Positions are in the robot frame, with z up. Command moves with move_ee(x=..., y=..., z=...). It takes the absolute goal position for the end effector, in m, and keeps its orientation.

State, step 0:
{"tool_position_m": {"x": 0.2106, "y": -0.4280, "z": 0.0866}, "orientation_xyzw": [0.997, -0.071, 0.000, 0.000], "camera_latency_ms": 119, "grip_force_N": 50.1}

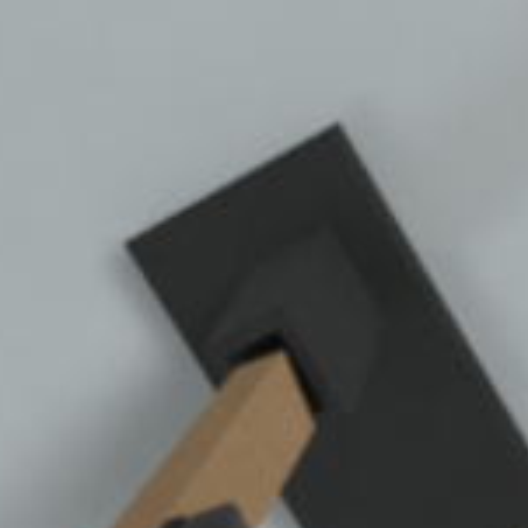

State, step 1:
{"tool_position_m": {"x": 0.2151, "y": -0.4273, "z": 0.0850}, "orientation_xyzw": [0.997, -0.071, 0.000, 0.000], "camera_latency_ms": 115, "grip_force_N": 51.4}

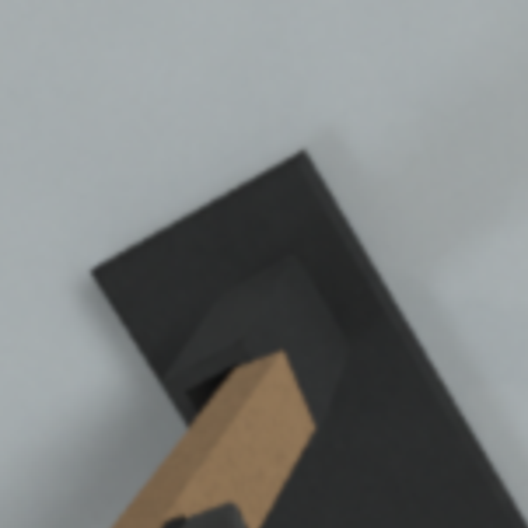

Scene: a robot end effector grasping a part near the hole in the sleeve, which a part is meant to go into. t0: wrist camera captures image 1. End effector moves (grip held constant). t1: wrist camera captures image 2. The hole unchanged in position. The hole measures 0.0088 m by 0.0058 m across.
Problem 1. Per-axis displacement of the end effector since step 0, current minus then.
{"x": 0.0045, "y": 0.0007, "z": -0.0016}
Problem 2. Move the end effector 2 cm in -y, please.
move_ee(x=0.2151, y=-0.4473, z=0.0850)
